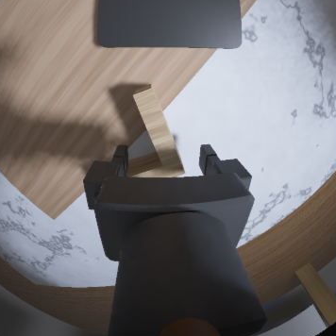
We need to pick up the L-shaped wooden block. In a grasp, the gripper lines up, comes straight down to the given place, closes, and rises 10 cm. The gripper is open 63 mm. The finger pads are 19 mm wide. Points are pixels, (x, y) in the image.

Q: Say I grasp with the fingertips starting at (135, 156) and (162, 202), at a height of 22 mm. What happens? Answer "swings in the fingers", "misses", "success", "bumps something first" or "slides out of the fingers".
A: success
